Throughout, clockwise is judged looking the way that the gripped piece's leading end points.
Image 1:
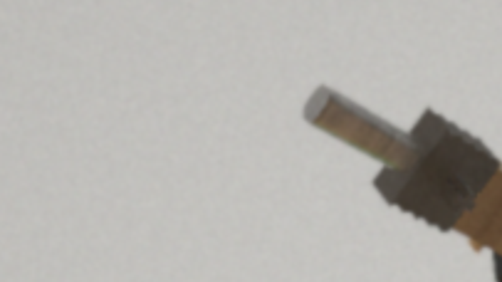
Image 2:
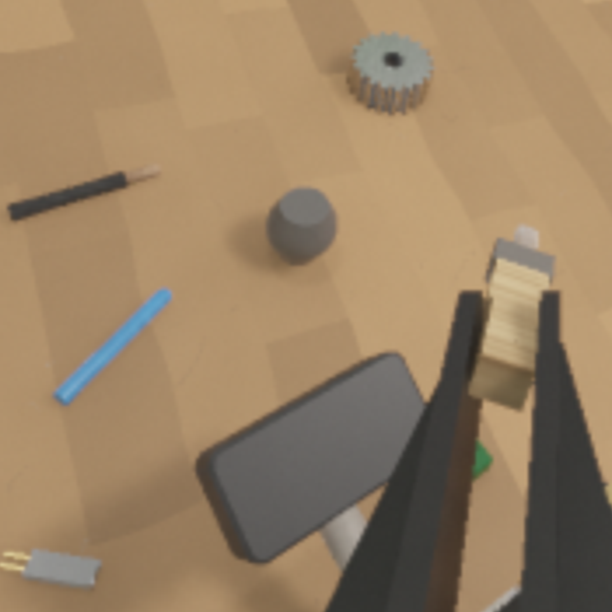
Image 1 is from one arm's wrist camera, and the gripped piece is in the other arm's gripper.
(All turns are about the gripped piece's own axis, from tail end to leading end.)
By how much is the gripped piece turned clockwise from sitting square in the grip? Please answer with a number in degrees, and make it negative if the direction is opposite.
20
